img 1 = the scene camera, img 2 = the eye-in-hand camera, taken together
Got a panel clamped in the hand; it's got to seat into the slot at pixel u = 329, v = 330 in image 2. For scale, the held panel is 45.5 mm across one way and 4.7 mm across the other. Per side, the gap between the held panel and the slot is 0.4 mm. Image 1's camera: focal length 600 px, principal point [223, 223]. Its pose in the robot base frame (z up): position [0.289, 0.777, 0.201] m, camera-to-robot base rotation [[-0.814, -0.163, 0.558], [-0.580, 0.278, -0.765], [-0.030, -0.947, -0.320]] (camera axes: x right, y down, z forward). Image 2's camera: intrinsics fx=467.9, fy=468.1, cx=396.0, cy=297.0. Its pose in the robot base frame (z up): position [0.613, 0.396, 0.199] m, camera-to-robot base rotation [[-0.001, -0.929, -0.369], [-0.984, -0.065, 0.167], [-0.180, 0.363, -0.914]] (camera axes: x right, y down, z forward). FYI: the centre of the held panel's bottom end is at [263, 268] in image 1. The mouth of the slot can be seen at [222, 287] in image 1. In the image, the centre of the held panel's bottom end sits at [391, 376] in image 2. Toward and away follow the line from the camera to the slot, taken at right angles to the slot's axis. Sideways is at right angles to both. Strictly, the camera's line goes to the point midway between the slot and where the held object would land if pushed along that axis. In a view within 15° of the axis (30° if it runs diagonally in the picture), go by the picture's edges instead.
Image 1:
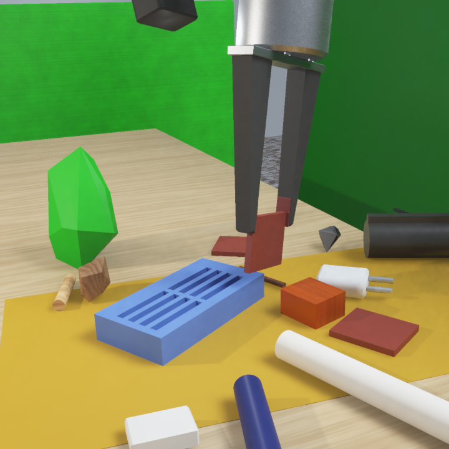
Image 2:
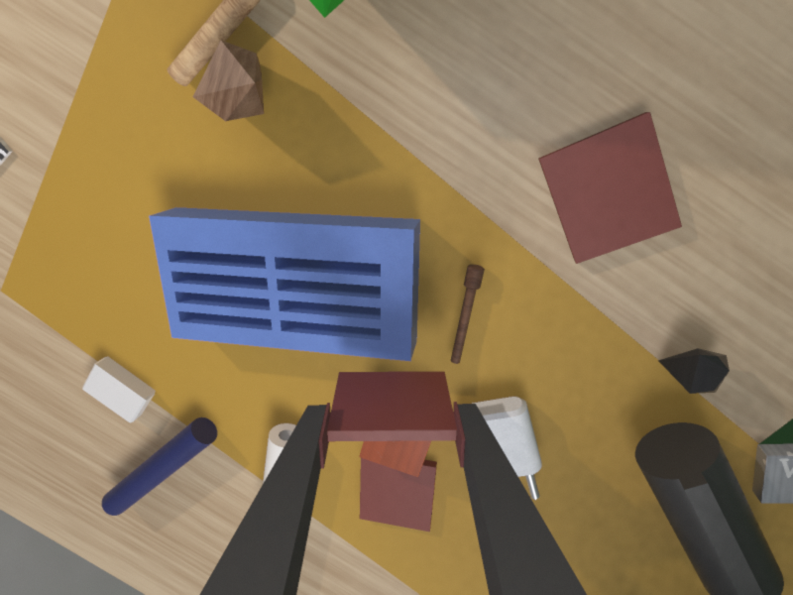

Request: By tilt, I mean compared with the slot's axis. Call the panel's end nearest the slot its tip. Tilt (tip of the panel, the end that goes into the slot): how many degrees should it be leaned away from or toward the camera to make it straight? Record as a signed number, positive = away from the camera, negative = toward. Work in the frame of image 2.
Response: -5°

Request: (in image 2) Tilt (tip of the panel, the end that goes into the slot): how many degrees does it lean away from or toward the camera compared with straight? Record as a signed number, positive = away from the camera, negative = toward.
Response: 5°

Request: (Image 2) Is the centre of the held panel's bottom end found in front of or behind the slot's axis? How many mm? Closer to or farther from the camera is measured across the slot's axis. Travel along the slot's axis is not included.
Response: behind, 1.2 mm

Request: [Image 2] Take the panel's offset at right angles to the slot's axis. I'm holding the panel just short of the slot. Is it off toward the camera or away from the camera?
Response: It's off away from the camera.

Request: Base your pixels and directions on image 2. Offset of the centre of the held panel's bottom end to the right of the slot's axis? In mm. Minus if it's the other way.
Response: 33.6

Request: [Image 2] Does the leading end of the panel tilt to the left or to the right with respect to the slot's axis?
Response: left

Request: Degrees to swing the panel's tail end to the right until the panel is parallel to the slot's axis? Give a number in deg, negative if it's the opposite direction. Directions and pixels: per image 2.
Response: -10

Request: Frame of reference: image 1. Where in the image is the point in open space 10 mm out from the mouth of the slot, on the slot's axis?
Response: [222, 274]

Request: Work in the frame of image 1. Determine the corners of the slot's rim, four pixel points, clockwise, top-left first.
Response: [199, 298], [238, 275], [244, 277], [206, 300]

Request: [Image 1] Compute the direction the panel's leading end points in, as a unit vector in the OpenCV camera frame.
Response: [-0.08, 0.98, 0.16]

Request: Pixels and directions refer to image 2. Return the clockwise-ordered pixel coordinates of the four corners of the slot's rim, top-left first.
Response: [280, 320], [380, 328], [380, 340], [281, 331]

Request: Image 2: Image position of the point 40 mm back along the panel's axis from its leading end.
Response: [392, 434]

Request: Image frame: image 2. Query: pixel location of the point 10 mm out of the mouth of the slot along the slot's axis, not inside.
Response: [322, 340]

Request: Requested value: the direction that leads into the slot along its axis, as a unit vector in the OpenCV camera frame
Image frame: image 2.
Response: [0.18, -0.36, 0.91]

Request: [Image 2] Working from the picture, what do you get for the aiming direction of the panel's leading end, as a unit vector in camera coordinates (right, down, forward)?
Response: [-0.01, -0.36, 0.93]

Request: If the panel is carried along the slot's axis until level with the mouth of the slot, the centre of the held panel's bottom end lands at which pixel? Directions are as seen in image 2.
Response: [395, 367]

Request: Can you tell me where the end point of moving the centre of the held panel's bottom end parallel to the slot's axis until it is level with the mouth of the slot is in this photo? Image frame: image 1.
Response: [263, 277]
